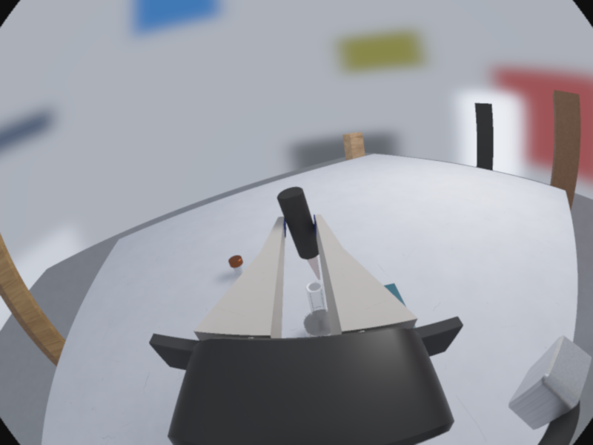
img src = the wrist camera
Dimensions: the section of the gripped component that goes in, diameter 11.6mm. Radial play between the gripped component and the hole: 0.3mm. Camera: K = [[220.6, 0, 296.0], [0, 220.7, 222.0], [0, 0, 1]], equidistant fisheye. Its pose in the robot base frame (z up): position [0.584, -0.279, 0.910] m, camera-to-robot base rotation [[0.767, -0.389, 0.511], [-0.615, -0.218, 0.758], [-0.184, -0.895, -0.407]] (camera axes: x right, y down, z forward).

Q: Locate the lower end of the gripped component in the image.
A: [319, 279]
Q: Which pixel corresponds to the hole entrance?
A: [314, 286]
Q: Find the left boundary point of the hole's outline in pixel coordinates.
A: [308, 287]
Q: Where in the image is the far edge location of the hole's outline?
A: [313, 282]
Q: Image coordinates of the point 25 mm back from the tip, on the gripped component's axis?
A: [313, 261]
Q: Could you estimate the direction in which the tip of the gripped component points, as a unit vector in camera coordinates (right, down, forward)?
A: [0.29, 0.81, 0.51]
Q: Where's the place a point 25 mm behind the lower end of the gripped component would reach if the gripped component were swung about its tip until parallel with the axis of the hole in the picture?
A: [315, 258]
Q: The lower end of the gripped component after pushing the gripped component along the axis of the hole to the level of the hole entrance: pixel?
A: [320, 285]
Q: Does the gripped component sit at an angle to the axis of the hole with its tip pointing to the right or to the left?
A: right
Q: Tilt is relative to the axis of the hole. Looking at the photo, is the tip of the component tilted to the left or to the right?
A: To the right.
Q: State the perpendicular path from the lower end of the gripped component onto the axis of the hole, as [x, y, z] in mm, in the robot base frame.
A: [-4.8, 3.7, 0.0]
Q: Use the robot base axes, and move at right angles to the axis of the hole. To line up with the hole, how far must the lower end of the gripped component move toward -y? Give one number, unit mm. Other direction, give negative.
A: -3.7
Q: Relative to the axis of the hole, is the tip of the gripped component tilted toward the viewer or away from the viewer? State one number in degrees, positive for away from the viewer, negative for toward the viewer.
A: 7
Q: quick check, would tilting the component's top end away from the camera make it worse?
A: no
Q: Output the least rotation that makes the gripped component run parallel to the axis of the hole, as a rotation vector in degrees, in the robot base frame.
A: [-2, 10, 0]
